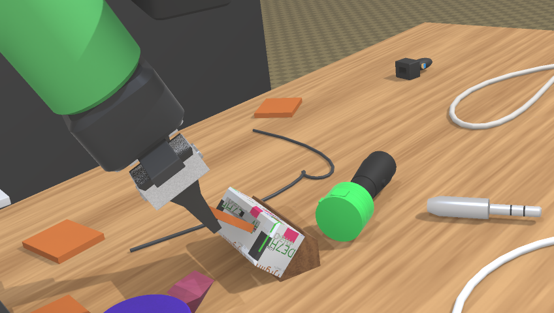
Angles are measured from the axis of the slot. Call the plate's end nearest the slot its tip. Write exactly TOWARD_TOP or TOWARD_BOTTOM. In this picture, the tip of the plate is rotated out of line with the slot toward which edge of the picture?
TOWARD_TOP
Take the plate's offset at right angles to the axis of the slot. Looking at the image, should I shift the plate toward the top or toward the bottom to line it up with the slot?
Shift it toward the top of the image.
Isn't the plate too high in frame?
No
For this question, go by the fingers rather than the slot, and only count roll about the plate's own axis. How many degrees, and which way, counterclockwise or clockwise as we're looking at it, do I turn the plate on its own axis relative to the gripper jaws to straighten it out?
17.6 degrees clockwise
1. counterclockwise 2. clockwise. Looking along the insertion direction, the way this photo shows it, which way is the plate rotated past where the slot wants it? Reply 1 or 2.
1
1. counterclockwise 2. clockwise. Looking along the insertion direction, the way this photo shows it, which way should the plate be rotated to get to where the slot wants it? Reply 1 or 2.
2
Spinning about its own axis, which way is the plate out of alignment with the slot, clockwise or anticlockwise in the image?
It's out anticlockwise.
